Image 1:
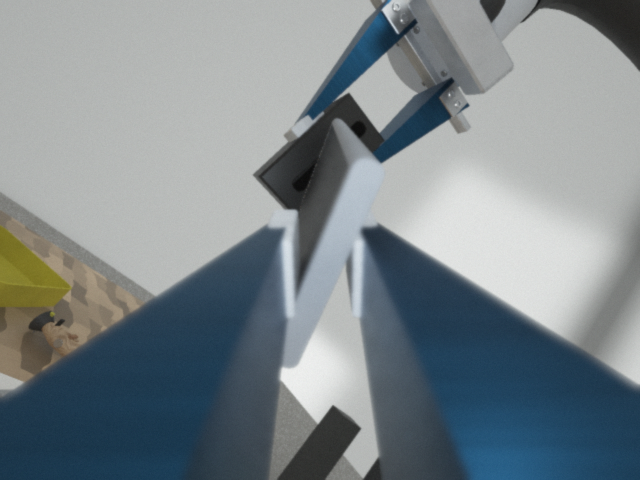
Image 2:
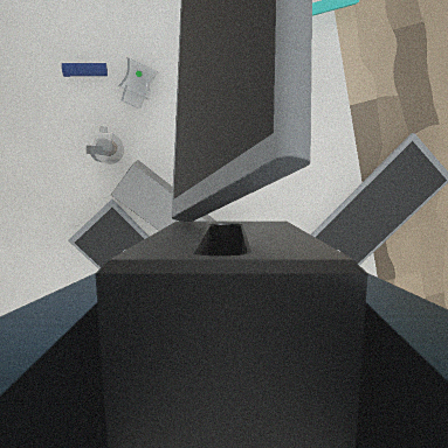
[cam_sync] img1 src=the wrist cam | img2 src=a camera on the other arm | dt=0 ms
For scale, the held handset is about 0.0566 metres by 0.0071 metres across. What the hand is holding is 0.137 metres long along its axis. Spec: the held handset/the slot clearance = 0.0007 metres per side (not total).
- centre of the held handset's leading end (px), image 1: (321, 166)
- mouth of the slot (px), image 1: (329, 156)
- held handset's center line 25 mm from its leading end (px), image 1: (321, 175)
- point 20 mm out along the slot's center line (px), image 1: (339, 155)
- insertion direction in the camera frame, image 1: [-0.25, -0.19, 0.95]
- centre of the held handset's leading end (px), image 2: (225, 197)
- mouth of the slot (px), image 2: (223, 234)
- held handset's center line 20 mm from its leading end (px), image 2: (227, 115)
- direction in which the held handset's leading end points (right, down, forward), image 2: [-0.03, 1.00, -0.10]
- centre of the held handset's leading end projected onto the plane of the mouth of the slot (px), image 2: (225, 230)
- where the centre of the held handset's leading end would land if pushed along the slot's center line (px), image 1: (318, 166)
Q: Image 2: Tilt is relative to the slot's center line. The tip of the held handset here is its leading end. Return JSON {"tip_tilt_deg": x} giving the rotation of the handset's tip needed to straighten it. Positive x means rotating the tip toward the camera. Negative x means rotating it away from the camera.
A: {"tip_tilt_deg": -18}
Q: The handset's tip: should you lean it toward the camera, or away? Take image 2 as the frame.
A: away
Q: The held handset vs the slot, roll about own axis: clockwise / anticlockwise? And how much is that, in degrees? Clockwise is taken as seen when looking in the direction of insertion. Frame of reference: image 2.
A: 29 deg anticlockwise
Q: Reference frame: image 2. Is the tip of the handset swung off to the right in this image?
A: No.
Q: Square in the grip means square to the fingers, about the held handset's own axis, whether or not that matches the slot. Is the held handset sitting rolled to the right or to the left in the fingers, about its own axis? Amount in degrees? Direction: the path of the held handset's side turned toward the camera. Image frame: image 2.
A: 22 deg left
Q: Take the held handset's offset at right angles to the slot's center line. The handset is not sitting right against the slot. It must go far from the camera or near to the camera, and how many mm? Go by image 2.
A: Near to the camera, by 9 mm.
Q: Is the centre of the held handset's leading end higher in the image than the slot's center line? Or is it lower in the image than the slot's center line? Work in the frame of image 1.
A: lower
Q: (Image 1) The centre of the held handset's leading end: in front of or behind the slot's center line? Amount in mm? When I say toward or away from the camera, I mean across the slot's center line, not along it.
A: 7 mm in front
